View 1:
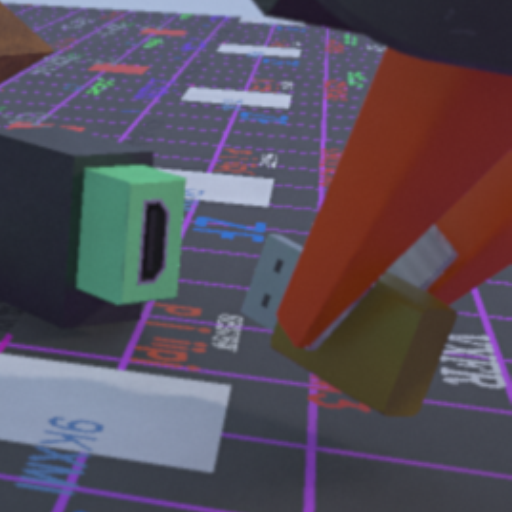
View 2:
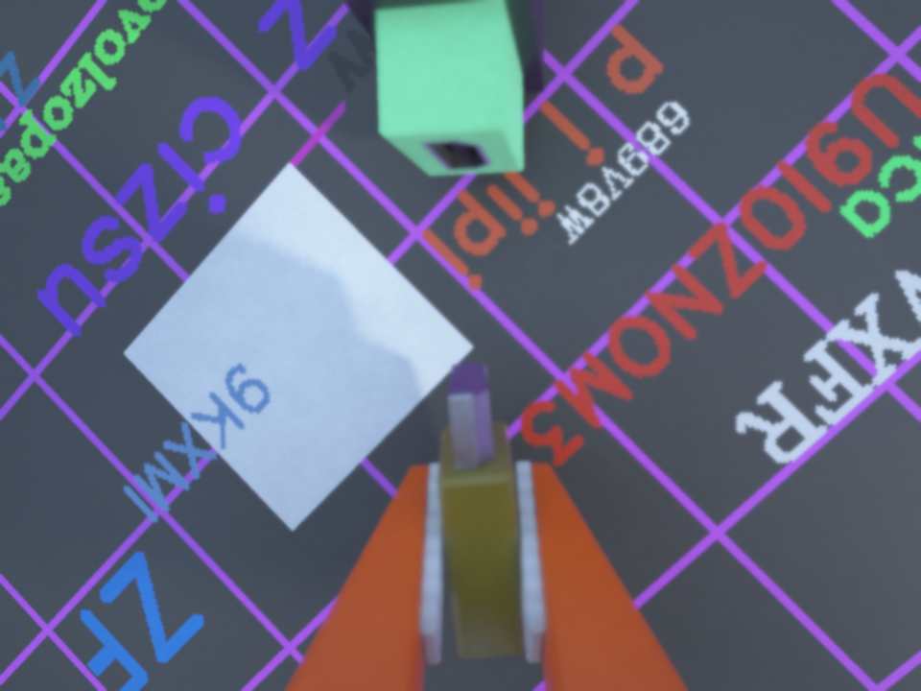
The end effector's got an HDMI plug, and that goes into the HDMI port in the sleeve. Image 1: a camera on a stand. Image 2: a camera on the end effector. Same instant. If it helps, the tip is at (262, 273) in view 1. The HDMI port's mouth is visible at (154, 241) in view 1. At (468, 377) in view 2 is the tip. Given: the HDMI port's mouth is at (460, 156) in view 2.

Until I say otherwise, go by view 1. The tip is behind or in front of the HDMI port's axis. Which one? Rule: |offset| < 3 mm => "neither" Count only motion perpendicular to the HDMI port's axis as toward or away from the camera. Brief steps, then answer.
View 1: tip at (262, 273), HDMI port at (154, 241)
View 2: tip at (468, 377), HDMI port at (460, 156)
Let g be the gap along the axis, d the offset away from view 1's camera, and s the offset downward in view 1
s ≈ -0.9 mm
In view 1 it looks 18.0 mm out along the axis: 0.67 g + 0.74 d = 18.0
In view 2 it looks 25.7 mm out along the axis: 0.98 g + 0.03 d + 0.21 s = 25.7
Solving: g = 26.4 mm, d = 0.4 mm
=> neither
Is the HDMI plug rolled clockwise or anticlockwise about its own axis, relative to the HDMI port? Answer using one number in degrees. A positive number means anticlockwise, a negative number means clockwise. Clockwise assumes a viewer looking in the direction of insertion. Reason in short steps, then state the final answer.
Across its tip, its midline runs from (248, 311) to (276, 234)
Matched to the HDMI port, that would run from (253, 311) to (272, 234)
So it's rolled about 9° clockwise
=> -9
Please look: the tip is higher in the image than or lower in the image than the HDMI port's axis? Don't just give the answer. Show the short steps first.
Tip at (262, 273), HDMI port at (154, 241)
Gap along the axis ≈ 26.5 mm
Pushed straight in, it lands at (156, 237)
Its miss has a component of 4.9 px toward the top of the picture
Scale that way ≈ 5.54 px/mm
Offset = 4.9 / 5.54 = 0.9 mm
=> Higher
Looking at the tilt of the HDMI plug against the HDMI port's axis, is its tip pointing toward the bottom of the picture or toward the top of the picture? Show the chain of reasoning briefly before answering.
Tip at (262, 273)
30 mm back along its center line: (408, 356)
If it were straight, that would be at (409, 322)
The difference has a component of 32.4 px toward the bottom of the picture
At about 6.74 px/mm, that's 32.4 / 6.74 = 4.8 mm
Its back end leans asin(4.8 / 30) = 9° that way, so its tip points toward the top of the picture
=> Up
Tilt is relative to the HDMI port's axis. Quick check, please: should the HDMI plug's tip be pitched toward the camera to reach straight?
No
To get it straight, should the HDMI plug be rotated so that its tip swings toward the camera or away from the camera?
Away from the camera
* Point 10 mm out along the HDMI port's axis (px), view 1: (191, 254)
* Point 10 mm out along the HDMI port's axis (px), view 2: (462, 240)
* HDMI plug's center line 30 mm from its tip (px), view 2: (488, 596)
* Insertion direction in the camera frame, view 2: [-0.02, -1.00, -0.06]
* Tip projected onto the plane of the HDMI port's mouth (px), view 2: (464, 154)
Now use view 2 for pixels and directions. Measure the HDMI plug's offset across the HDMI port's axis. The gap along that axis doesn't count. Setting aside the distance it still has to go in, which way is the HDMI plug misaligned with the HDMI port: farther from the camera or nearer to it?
Nearer
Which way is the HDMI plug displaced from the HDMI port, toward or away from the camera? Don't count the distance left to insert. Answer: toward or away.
toward
